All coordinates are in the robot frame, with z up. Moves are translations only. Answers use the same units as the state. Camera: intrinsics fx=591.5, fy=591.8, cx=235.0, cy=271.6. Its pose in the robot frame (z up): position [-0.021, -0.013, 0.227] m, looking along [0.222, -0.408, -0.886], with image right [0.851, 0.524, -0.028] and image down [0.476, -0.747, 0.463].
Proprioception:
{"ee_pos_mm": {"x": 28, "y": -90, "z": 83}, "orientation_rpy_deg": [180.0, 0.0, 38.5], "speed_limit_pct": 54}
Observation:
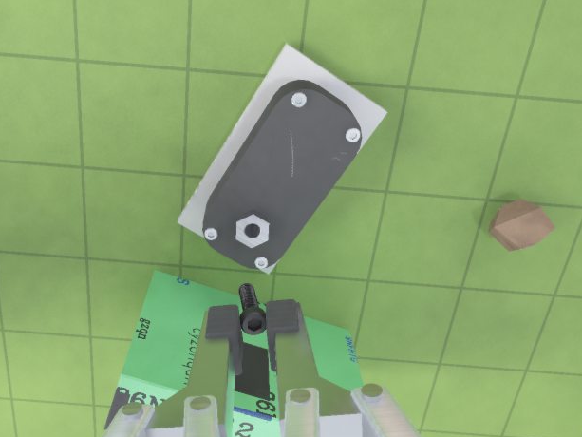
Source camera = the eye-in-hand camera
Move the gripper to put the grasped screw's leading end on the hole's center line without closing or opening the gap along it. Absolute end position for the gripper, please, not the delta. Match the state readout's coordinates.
{"x": 28, "y": -87, "z": 83}
